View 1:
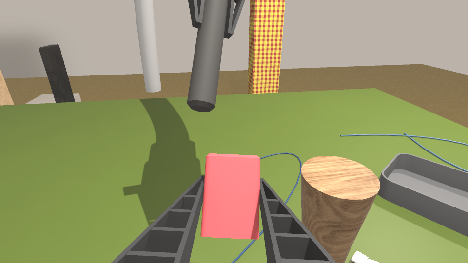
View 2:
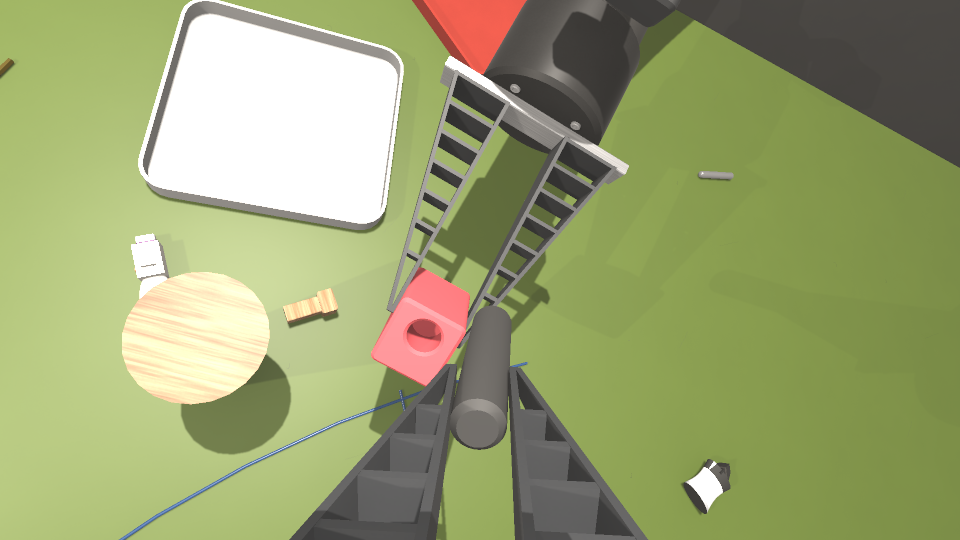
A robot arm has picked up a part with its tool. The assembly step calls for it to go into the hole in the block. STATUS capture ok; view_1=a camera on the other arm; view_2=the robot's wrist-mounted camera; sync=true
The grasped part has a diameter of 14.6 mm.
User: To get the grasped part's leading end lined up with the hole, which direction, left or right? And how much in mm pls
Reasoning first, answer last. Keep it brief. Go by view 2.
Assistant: Tip at (492, 321), hole at (423, 337)
Gap along the axis ≈ 20.4 mm
Pushed straight in, it lands at (492, 302)
Its miss has a component of 62.1 px right
Scale that way ≈ 2.36 px/mm
Offset = 62.1 / 2.36 = 26.3 mm
Final answer: 26.3 mm left

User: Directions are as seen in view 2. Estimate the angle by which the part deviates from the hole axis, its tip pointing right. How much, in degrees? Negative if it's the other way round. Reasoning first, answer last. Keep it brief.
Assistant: Tip at (492, 321)
50 mm back along its center line: (483, 386)
If it were straight, that would be at (491, 391)
The difference has a component of 9.1 px left
At about 3.47 px/mm, that's 9.1 / 3.47 = 2.6 mm
Its back end leans asin(2.6 / 50) = 3° that way, so its tip points right
Final answer: 3

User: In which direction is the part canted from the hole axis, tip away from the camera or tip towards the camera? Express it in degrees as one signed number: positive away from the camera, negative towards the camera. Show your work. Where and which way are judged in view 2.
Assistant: Tip at (492, 321)
50 mm back along its center line: (483, 386)
If it were straight, that would be at (491, 391)
The difference has a component of 2.9 px towards the camera
At about 3.08 px/mm, that's 2.9 / 3.08 = 0.9 mm
Its back end leans asin(0.9 / 50) = 1° that way, so its tip points away from the camera
Final answer: 1

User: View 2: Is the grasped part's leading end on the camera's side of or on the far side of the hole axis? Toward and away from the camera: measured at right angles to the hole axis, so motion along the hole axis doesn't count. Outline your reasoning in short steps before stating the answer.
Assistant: View 2: tip at (492, 321), hole at (423, 337)
View 1: tip at (200, 108), hole at (232, 156)
Let g be the gap along the axis, d the offset away from view 2's camera, and s the offset to the right in view 2
s ≈ 26.3 mm
In view 2 it looks -13.0 mm out along the axis: 0.44 g + 0.89 d - 0.12 s = -13.0
In view 1 it looks 23.7 mm out along the axis: 0.99 g - 0.11 d + 0.04 s = 23.7
Solving: g = 20.5 mm, d = -21.2 mm
Final answer: camera's side

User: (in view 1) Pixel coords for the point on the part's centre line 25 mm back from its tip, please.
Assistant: (206, 64)

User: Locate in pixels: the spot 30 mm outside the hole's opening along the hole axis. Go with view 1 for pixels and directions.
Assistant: (234, 109)

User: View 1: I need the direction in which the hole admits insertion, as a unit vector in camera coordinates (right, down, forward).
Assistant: [-0.05, 0.97, -0.23]

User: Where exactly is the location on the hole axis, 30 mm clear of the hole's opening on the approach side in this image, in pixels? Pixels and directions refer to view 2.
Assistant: (412, 372)

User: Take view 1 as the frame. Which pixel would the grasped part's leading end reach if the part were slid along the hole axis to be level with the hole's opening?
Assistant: (197, 148)
